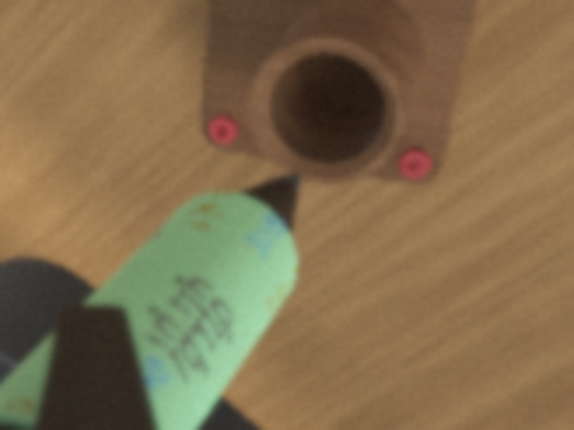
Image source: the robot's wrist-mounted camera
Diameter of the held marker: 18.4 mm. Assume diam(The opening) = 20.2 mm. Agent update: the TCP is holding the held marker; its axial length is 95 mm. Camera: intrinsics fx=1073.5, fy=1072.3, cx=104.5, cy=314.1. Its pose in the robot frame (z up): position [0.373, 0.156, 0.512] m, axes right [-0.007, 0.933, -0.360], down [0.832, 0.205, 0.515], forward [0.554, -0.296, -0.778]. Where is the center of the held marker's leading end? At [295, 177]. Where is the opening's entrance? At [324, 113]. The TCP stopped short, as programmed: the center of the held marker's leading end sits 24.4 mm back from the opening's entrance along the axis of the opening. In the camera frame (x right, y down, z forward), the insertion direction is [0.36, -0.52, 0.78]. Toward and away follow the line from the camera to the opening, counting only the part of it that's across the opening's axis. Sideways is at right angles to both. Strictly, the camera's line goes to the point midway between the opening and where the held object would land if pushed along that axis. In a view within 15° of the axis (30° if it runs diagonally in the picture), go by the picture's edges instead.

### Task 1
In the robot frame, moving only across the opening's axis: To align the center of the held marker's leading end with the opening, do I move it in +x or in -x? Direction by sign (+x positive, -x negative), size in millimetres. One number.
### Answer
-1
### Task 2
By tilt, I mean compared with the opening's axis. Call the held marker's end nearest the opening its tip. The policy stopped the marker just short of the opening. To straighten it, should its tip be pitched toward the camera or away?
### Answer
Its tip should be pitched toward the camera.
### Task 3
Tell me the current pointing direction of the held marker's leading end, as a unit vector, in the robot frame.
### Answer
[0.06, 0.08, -1.00]
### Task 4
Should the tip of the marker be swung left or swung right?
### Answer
It should be swung left.
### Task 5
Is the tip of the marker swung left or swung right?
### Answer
It's swung right.
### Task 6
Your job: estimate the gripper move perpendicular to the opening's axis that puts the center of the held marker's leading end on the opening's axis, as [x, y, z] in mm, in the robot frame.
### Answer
[-0.8, -0.5, 0.0]
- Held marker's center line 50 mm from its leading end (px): [172, 325]
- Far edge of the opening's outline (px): [298, 161]
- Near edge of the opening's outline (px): [351, 63]
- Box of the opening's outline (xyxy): [266, 56, 384, 168]
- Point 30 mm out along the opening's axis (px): [283, 187]
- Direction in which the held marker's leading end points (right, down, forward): [0.43, -0.45, 0.78]
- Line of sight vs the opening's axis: 24°
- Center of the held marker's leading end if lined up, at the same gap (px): [292, 172]
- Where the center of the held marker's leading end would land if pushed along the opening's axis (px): [326, 118]
